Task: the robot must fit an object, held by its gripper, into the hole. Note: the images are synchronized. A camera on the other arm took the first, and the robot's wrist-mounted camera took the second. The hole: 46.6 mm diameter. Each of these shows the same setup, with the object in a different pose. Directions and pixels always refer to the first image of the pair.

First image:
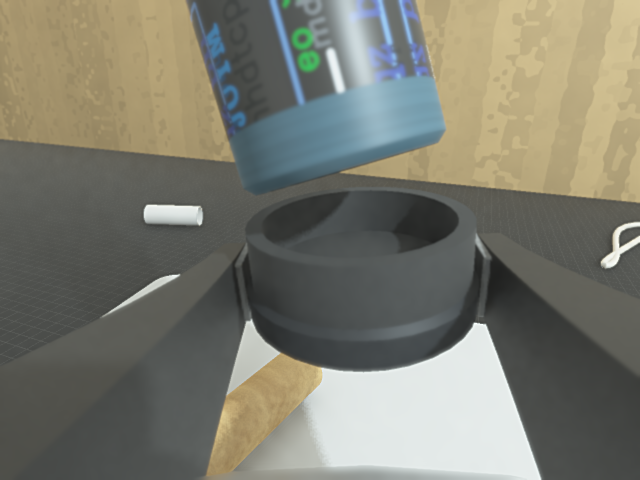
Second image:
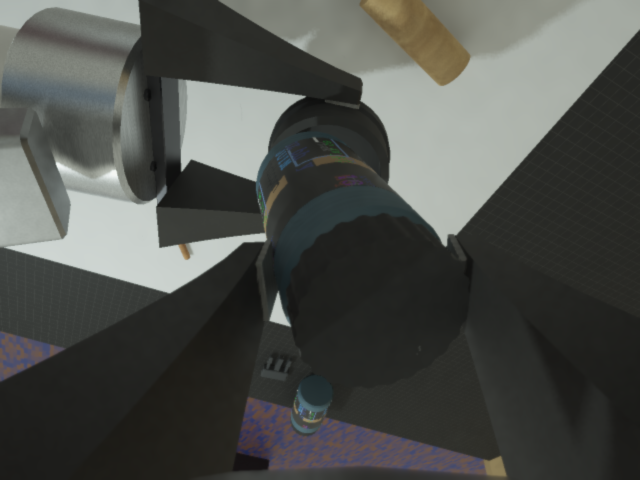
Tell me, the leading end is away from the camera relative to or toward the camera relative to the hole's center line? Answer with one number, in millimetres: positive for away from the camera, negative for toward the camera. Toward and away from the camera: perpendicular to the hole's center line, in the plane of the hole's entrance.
-7.4

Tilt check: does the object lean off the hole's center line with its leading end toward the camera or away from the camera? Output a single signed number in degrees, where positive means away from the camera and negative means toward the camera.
-13.4

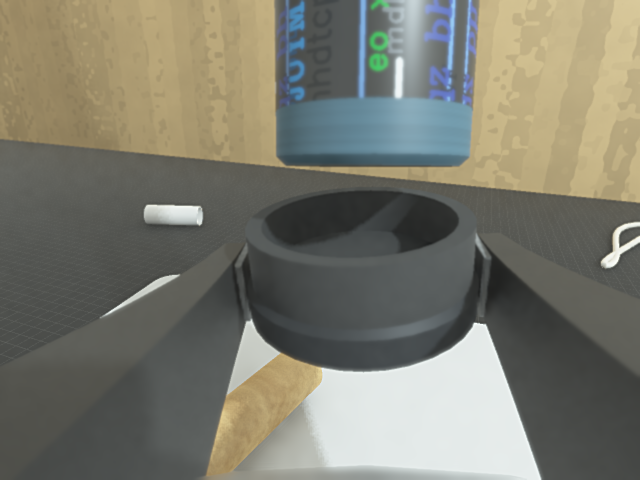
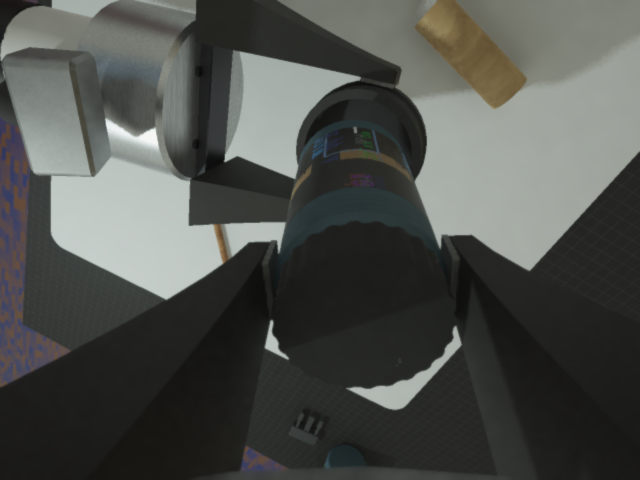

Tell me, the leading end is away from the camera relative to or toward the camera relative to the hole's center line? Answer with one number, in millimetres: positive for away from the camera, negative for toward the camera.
1.1

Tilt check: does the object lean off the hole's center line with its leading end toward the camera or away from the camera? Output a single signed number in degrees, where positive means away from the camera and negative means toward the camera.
-13.4

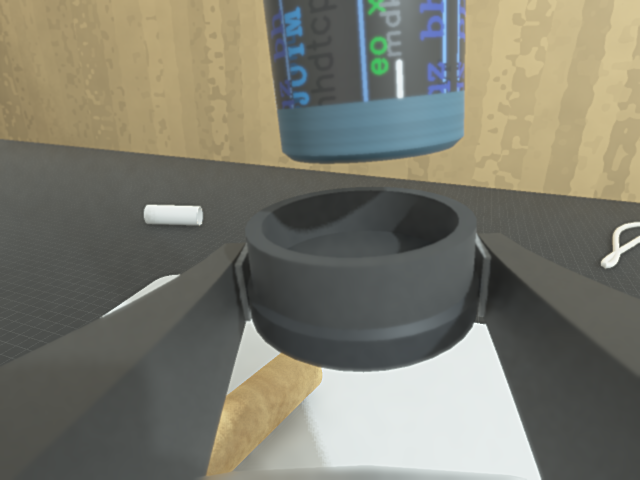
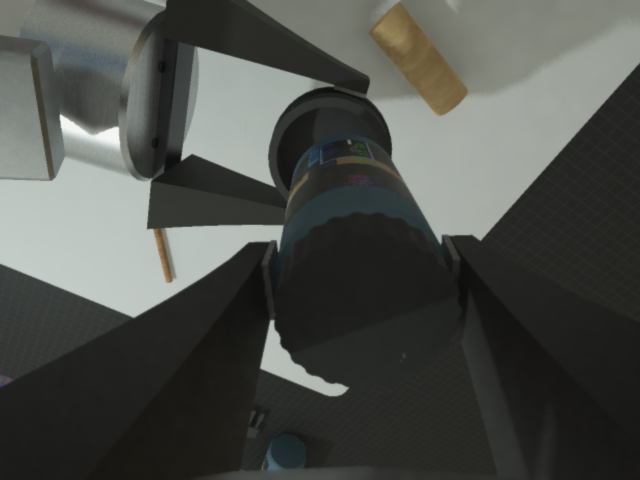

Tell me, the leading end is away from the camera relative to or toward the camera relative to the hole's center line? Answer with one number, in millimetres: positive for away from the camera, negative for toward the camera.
8.5

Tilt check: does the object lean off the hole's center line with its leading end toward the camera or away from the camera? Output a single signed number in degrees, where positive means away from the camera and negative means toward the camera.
-3.6

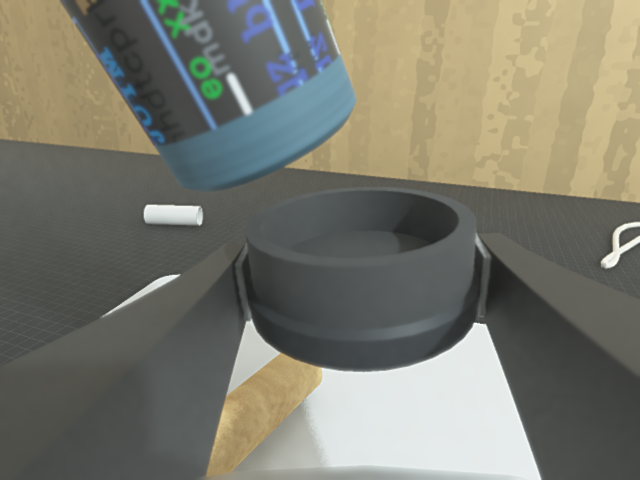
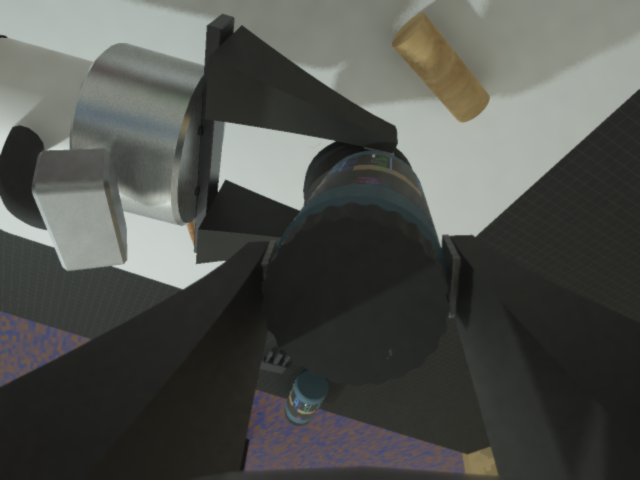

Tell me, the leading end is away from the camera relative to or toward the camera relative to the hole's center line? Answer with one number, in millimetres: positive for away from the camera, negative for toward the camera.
0.9

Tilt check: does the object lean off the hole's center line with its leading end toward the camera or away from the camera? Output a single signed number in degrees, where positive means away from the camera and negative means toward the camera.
8.7

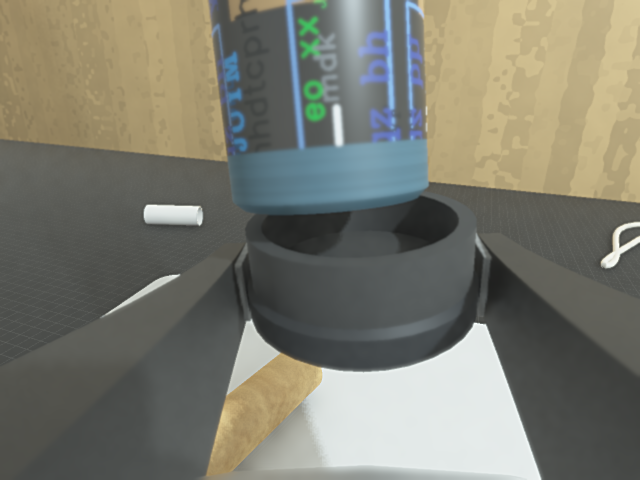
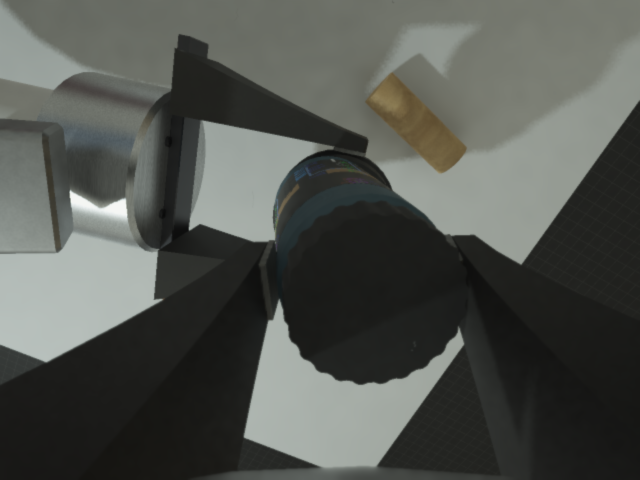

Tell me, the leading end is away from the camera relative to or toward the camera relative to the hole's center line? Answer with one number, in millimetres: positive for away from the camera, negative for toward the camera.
-4.1

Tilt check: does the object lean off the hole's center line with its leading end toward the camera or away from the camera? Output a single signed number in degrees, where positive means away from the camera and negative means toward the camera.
-10.7

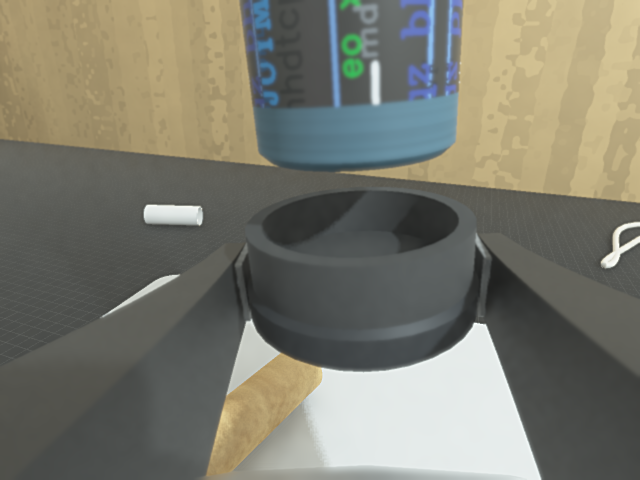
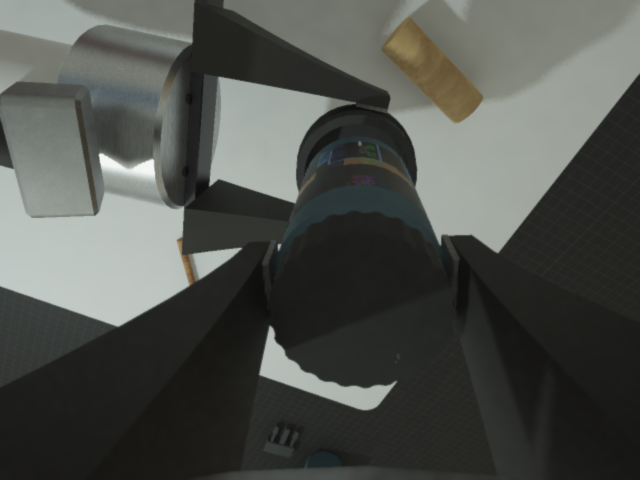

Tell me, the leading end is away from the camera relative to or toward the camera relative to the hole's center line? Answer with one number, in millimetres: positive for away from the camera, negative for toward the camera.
0.0

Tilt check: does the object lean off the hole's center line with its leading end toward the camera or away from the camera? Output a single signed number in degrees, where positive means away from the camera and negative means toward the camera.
0.0
